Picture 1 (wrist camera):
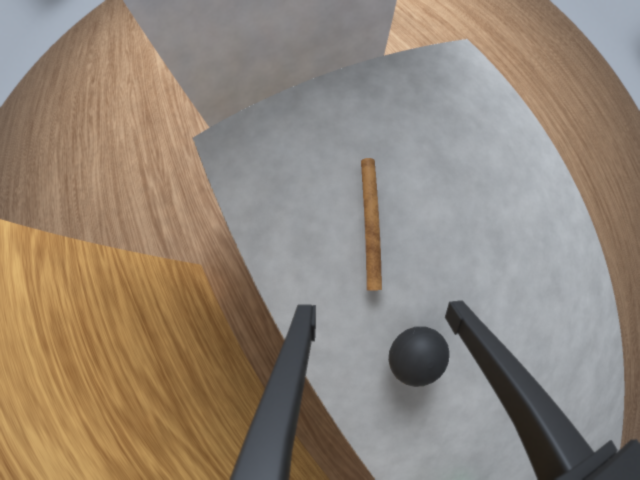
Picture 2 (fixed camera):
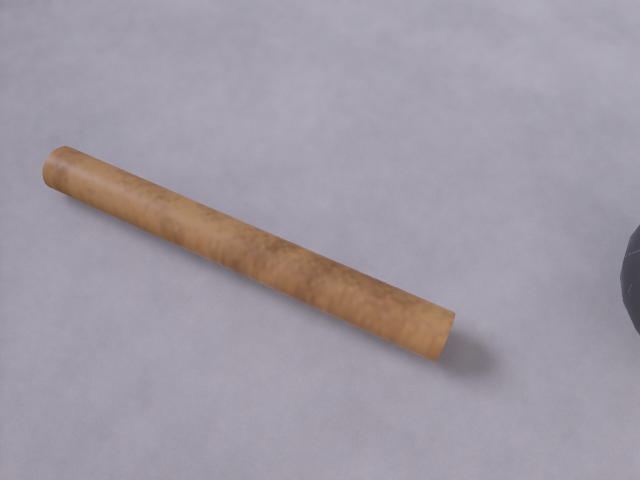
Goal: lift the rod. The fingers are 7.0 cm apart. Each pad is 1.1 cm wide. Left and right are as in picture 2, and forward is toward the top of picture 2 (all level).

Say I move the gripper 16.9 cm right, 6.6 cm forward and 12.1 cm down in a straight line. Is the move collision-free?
Yes
